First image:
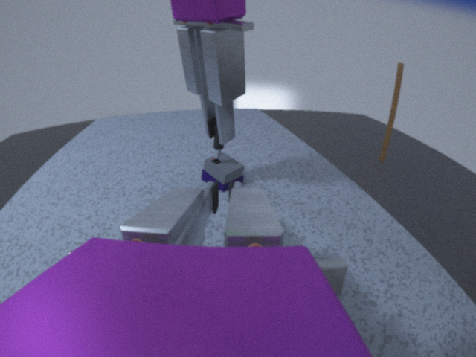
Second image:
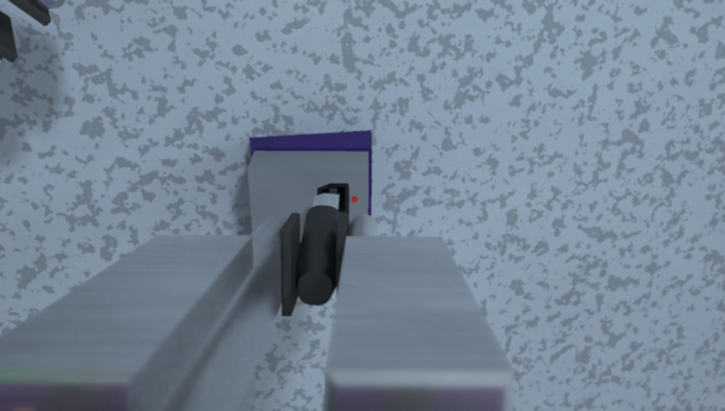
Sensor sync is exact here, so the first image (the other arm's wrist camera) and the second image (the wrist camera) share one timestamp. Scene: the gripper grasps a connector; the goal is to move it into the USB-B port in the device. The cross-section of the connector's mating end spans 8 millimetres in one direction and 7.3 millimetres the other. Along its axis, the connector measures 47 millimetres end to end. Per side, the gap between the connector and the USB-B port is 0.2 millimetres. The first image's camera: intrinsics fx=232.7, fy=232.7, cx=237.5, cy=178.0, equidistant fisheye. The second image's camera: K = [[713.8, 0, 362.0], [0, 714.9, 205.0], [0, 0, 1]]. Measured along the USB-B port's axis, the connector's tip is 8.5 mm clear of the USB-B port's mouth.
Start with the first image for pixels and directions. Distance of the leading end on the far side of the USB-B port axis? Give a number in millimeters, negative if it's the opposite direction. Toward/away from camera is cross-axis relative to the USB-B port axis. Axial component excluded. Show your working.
The first image: leading end at (217, 156), USB-B port at (216, 161)
The second image: leading end at (326, 205), USB-B port at (333, 198)
Let g be the gap along the axis, d the offset away from the first image's camera, and s the offset to the right in the first image
s ≈ -0.1 mm
In the first image it looks 5.8 mm out along the axis: 0.85 g + 0.53 d = 5.8
In the second image it looks -1.9 mm across the axis (right is positive): 0.77 d - 0.64 s = -1.9
Solving: g = 8.4 mm, d = -2.6 mm
Answer: -2.6
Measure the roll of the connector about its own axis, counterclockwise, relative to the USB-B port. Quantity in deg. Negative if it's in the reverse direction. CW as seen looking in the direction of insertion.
-5
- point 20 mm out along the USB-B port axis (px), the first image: (218, 147)
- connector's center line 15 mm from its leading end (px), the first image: (218, 145)
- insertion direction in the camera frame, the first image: [-0.17, 0.80, 0.58]
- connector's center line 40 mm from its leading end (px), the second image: (316, 274)
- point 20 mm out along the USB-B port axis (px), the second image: (330, 229)
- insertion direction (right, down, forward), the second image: [0.01, -0.44, 0.90]
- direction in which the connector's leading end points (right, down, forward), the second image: [0.01, -0.43, 0.90]
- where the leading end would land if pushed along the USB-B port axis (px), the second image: (327, 193)
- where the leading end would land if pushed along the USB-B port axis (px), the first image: (216, 162)
